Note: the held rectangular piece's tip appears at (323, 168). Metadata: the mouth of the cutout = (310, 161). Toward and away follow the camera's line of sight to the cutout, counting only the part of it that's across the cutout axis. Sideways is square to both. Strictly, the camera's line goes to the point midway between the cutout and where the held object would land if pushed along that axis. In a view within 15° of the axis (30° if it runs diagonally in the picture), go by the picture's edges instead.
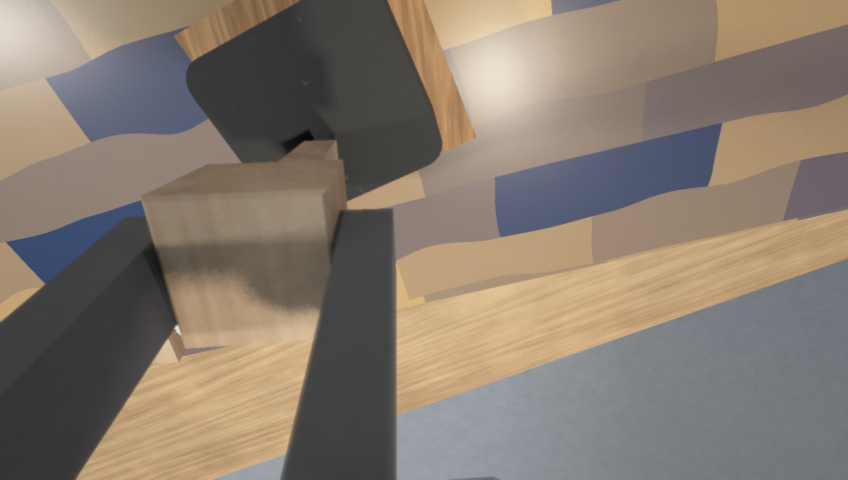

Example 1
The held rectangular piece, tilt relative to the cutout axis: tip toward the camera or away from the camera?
away
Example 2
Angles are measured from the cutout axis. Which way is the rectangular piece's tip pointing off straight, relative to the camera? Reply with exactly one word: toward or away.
away
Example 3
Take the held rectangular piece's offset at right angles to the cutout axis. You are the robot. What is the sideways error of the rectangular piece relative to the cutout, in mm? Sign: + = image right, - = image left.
+7 mm
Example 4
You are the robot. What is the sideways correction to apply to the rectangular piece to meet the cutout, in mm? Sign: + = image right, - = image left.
-7 mm
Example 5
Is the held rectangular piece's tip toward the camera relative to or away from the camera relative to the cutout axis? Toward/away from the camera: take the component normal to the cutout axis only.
toward
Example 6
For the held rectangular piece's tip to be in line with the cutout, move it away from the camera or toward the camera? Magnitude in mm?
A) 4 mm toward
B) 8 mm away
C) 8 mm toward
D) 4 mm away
D
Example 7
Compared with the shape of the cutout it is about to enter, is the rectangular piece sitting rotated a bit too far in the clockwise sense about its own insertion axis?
Yes
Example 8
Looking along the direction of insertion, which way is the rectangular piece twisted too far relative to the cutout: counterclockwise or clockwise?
clockwise
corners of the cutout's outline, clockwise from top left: (282, 143), (308, 130), (337, 177), (312, 189)
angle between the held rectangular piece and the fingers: 10°
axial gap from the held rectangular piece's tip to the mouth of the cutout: 10 mm
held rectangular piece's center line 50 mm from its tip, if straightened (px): (300, 223)
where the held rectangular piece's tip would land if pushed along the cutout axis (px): (327, 160)
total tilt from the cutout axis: 10°
